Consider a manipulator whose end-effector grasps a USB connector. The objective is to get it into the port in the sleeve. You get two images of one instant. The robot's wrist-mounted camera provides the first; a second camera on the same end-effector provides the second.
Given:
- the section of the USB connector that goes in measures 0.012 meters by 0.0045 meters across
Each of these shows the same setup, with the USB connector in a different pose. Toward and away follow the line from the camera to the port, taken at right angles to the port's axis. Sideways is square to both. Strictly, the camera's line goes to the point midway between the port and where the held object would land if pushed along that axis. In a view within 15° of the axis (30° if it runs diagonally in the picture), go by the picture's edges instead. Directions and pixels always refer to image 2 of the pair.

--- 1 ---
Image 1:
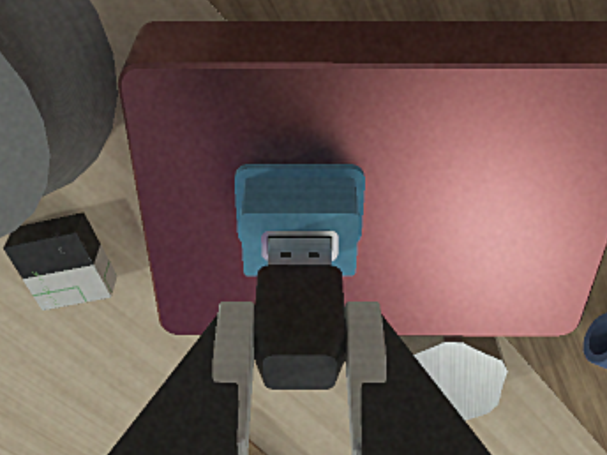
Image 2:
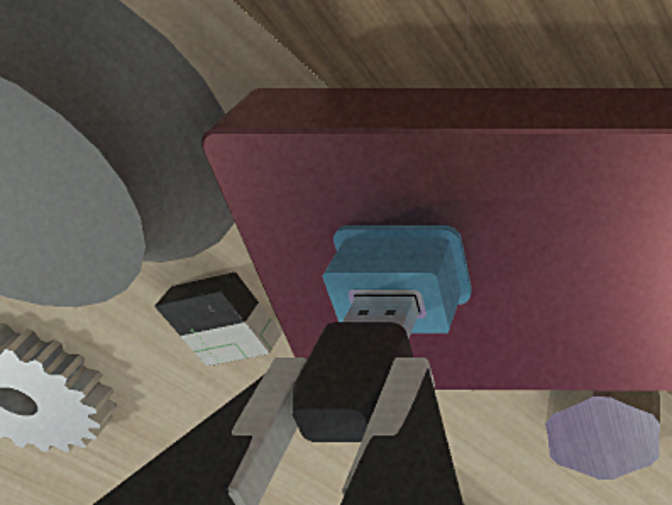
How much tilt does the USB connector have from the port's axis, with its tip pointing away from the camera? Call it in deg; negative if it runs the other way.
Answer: 0
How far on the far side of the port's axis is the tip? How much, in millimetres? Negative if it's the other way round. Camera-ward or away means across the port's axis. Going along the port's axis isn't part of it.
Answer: 0.0
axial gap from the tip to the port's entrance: 0.2 mm

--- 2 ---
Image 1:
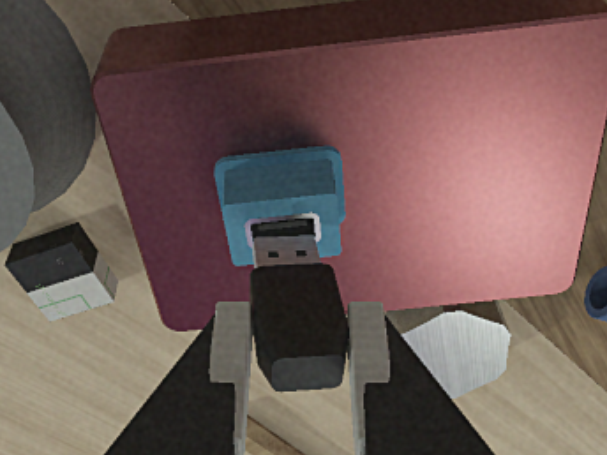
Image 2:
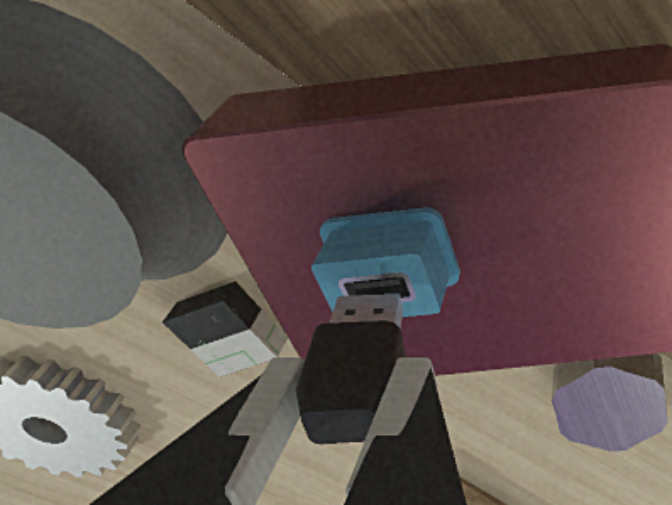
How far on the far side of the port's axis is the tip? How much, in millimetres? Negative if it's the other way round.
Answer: -0.1
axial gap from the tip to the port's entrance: 4.9 mm
